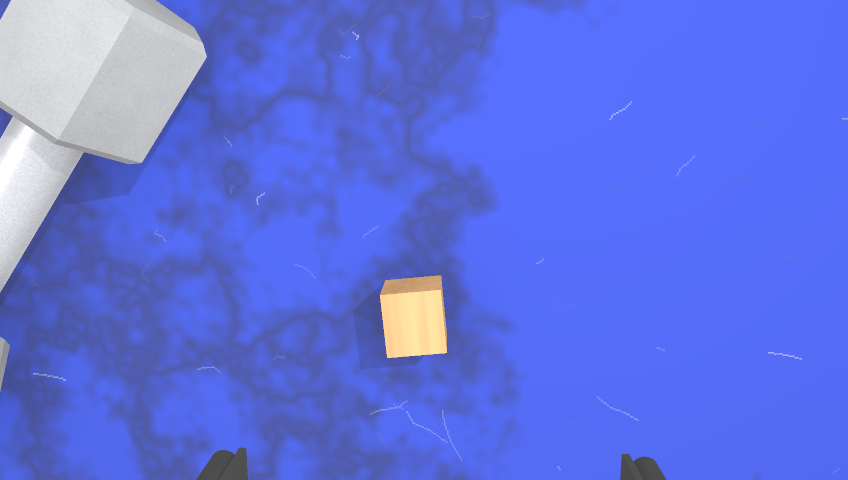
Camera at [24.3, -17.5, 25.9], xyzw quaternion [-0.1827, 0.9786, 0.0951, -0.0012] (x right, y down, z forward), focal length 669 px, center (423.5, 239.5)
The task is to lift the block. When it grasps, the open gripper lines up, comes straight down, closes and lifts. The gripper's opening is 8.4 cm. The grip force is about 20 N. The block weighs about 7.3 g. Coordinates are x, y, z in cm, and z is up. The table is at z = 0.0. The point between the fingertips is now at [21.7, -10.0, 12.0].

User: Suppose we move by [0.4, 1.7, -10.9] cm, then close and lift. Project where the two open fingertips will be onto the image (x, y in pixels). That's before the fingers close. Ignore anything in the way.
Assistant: [306, 356] and [521, 359]

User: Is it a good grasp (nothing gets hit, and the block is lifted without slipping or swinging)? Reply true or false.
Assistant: false
